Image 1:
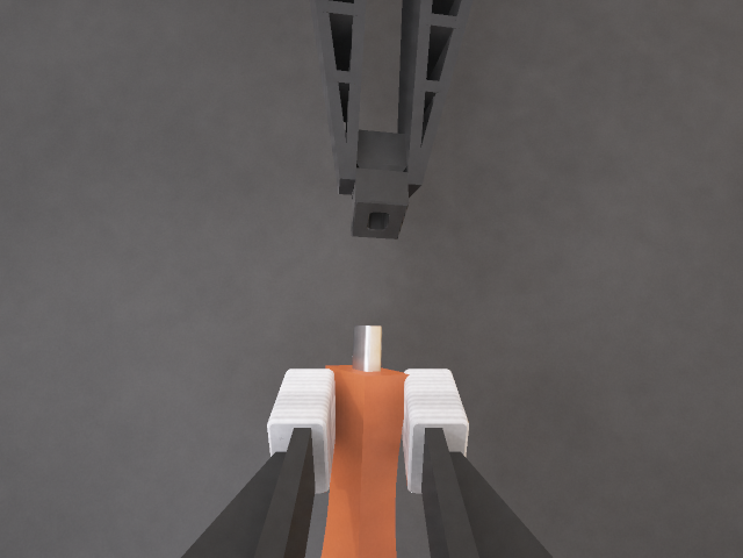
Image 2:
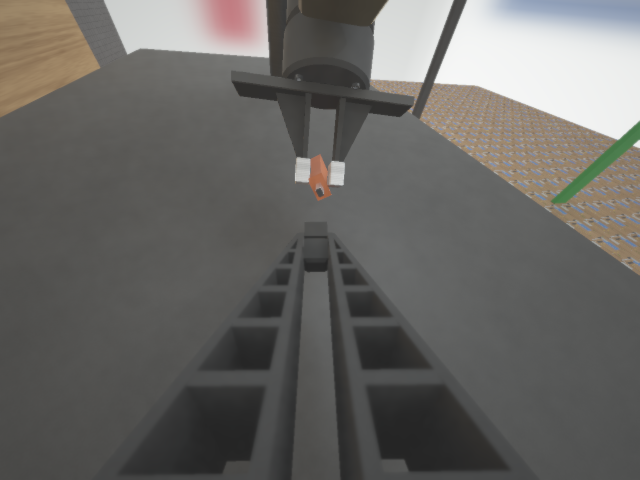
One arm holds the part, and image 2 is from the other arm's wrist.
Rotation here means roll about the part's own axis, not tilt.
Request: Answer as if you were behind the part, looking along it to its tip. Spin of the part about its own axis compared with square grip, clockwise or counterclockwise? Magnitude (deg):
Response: 31 deg clockwise
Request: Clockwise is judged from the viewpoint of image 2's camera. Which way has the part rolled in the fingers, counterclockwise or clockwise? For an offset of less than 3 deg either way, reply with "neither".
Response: counterclockwise
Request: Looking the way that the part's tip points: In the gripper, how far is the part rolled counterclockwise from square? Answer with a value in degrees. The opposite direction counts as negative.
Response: -31
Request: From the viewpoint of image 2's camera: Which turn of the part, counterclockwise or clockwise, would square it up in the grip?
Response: clockwise
